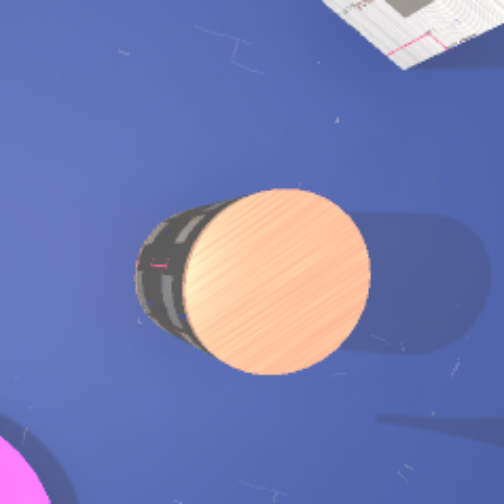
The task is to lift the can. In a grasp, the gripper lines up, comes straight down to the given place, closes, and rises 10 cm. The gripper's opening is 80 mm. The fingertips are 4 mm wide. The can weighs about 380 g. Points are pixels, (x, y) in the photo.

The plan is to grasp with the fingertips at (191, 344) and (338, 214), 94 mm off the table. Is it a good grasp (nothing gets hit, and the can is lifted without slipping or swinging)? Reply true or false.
true
